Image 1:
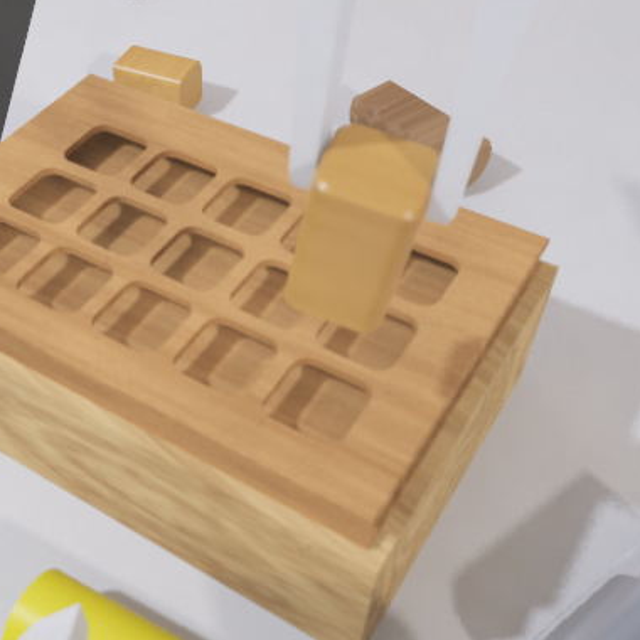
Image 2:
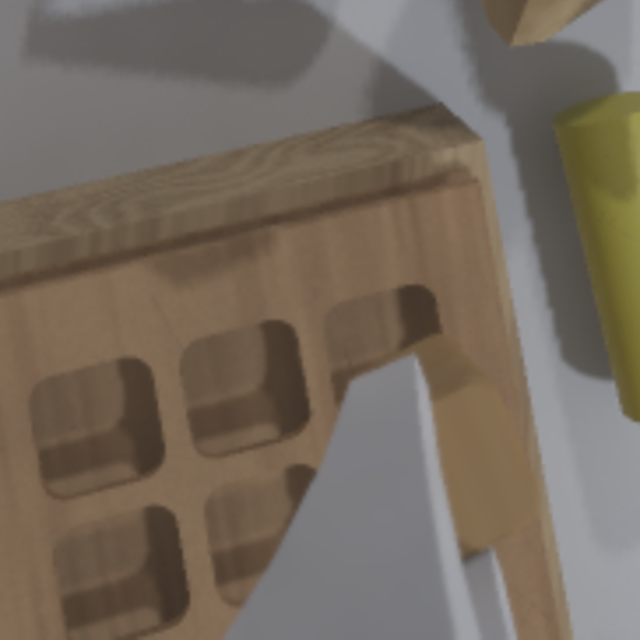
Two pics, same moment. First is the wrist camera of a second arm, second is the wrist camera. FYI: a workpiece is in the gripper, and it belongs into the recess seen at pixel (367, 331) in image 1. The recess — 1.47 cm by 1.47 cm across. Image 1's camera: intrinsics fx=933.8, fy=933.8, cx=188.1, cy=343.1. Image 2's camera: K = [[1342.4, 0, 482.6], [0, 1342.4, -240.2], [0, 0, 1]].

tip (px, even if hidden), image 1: (340, 288)
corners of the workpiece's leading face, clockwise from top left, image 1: (311, 244), (395, 273), (371, 336), (284, 304)
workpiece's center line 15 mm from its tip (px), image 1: (365, 212)
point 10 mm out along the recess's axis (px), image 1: (373, 290)
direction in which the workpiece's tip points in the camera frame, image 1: [-0.08, 0.60, 0.79]
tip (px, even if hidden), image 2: (418, 417)
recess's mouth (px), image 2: (245, 388)
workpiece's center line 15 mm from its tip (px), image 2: (437, 454)
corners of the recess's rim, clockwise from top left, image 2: (174, 344), (294, 313), (314, 432), (195, 465)
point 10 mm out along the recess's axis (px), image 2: (247, 420)
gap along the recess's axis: 26.7 mm
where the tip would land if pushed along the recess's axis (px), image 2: (385, 336)
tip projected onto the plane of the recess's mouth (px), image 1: (327, 405)

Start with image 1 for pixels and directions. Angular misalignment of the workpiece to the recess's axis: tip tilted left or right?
left

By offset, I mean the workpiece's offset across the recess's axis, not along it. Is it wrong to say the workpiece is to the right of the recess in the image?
Yes

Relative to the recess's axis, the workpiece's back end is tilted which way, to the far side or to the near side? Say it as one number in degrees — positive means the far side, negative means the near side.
-3

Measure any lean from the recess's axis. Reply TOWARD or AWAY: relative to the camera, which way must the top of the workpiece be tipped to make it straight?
AWAY

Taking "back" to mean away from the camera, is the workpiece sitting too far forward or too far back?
too far forward

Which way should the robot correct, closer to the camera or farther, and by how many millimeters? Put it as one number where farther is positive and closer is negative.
+17.4 mm

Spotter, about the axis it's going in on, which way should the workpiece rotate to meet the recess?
Clockwise

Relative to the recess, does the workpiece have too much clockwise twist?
No.
